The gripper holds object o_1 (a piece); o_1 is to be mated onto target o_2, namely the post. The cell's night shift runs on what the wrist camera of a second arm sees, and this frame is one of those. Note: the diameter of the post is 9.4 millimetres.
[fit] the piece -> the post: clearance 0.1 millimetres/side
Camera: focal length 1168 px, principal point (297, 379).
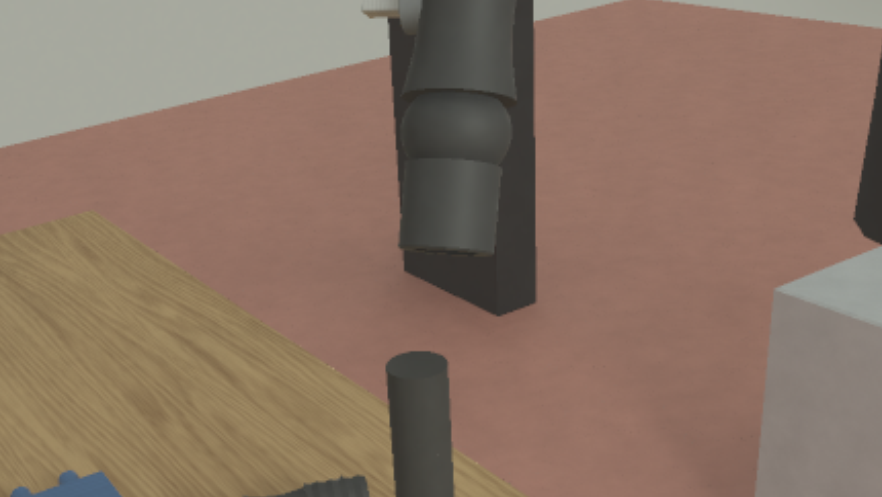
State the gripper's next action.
Swing the piece's upper end 8° to the left and 25° nearer to the camera, pivoting on its bottom. Move the piece 5 mm to the left and 1 mm nearer to the camera. Then slide it straight on.
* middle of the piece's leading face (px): (445, 252)
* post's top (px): (416, 364)
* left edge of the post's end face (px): (385, 366)
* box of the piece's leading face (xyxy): [398, 247, 493, 256]
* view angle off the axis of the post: 63°
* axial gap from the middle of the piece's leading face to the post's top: 18 mm
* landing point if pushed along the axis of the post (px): (450, 360)
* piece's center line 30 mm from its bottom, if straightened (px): (435, 41)
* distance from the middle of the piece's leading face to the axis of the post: 5 mm
